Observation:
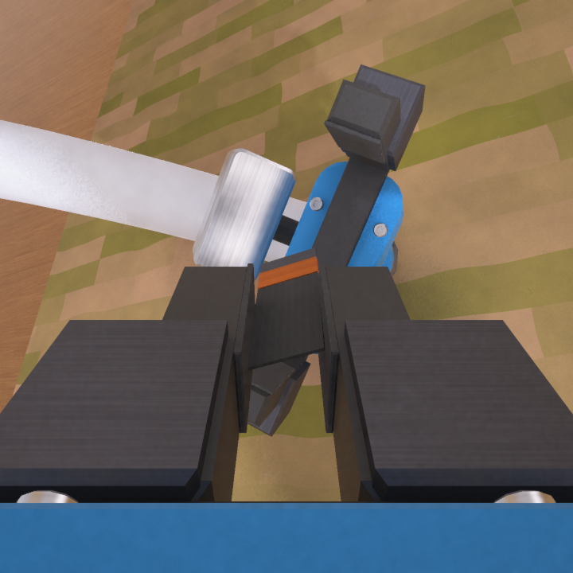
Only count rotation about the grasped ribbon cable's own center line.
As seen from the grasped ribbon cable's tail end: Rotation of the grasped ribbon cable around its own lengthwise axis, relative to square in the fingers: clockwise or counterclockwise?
counterclockwise
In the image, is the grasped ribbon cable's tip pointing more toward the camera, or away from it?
away
